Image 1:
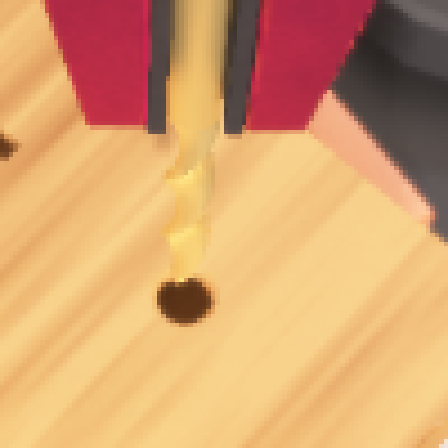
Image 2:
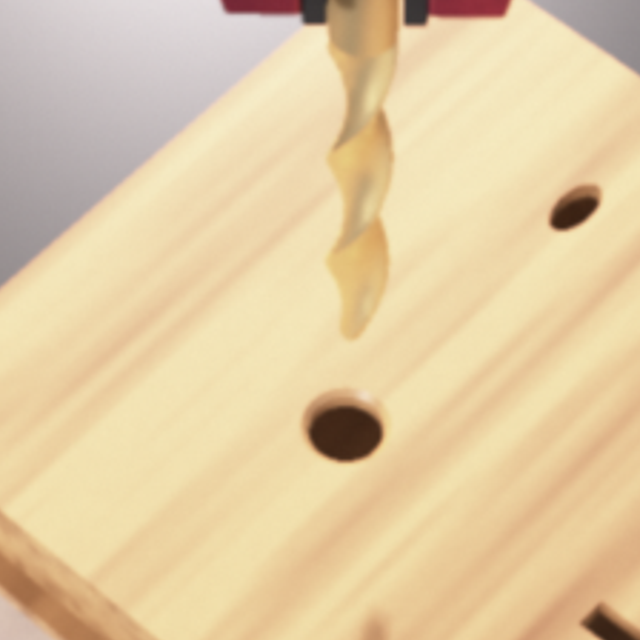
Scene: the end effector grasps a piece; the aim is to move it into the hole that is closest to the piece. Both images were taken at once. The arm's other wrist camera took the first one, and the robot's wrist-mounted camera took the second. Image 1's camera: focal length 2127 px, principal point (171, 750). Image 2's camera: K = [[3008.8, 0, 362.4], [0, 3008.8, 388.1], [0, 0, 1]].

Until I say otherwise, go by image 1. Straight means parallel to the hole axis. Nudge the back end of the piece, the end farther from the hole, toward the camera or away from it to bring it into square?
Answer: Away from it

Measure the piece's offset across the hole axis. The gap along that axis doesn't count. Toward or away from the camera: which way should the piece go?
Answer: Away from the camera

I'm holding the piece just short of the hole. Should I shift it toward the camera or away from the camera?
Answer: I should shift it away from the camera.
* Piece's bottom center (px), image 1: (182, 261)
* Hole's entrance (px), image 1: (184, 295)
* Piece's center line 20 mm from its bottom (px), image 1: (190, 161)
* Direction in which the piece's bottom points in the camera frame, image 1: [-0.02, 0.19, 0.98]
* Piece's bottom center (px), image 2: (355, 315)
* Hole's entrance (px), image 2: (346, 426)
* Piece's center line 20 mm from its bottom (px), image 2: (360, 131)
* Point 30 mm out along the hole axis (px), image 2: (349, 176)
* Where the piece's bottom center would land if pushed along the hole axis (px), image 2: (353, 403)
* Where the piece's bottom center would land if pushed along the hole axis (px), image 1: (178, 313)

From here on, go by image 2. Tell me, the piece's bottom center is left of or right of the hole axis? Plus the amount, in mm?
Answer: 0.5 mm right

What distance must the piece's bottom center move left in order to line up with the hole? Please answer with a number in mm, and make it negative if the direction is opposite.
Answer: 0.5
